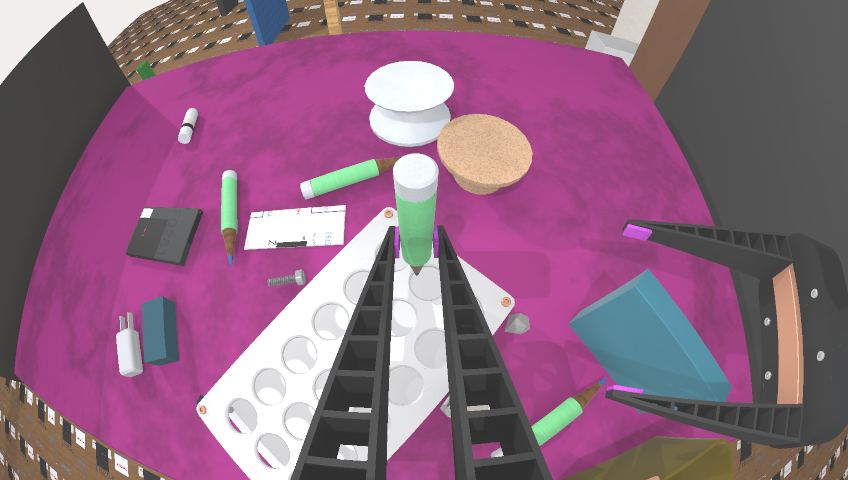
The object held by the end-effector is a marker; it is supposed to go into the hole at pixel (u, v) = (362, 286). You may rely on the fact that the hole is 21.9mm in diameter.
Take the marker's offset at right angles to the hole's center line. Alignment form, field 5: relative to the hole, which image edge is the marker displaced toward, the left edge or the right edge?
Right edge

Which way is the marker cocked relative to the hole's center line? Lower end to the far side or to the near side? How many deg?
0°
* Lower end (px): (416, 274)
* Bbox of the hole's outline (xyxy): [344, 270, 380, 304]
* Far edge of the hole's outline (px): (358, 270)
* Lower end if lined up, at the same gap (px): (361, 285)
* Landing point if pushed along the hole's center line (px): (416, 275)
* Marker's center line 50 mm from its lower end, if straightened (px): (416, 236)
